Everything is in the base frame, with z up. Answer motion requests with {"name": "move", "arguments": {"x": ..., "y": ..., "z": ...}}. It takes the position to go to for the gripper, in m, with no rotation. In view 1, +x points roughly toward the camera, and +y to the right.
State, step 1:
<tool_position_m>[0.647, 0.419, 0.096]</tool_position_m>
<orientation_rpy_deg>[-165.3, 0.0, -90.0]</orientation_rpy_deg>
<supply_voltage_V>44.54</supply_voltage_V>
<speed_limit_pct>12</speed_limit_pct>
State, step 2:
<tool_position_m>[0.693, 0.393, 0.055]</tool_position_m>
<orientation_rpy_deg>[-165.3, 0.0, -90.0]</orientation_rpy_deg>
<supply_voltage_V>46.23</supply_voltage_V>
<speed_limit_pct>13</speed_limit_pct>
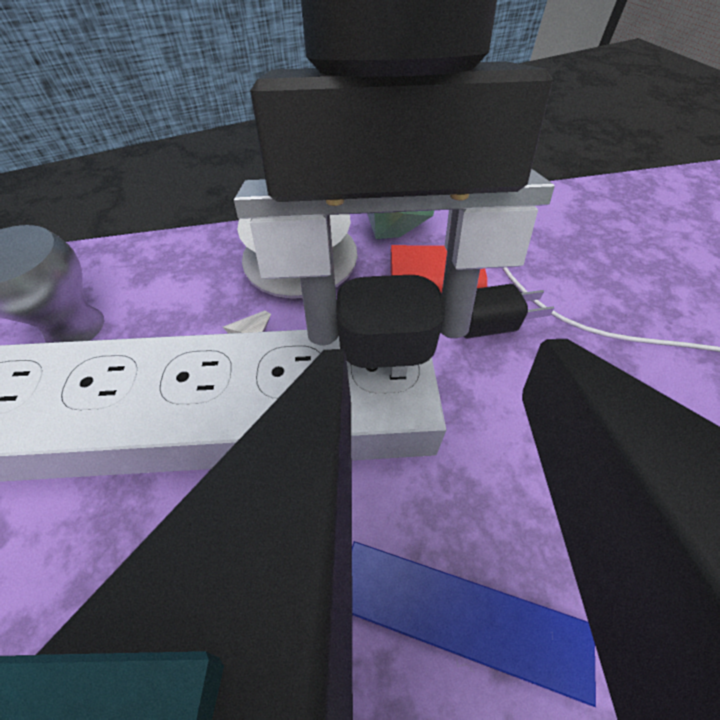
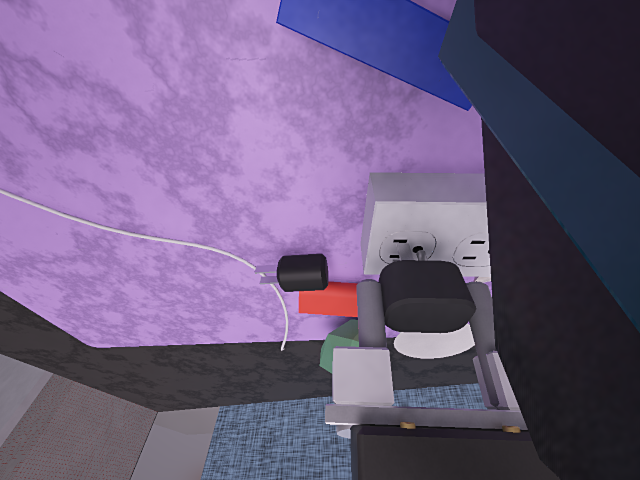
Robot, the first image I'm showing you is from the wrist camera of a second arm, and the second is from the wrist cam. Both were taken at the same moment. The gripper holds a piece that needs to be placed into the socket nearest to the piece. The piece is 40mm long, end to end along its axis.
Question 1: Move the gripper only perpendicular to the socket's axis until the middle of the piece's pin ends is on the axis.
{"name": "move", "arguments": {"x": 0.691, "y": 0.393, "z": 0.055}}
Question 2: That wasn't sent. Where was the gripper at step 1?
[0.647, 0.419, 0.096]
